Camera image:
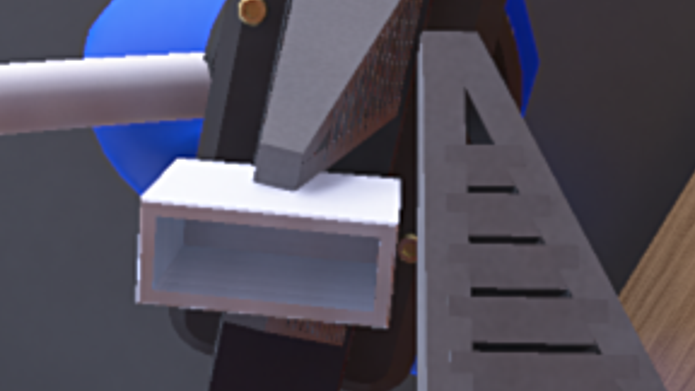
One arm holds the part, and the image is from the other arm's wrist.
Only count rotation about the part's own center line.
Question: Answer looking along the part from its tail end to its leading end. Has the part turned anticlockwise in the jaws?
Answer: No
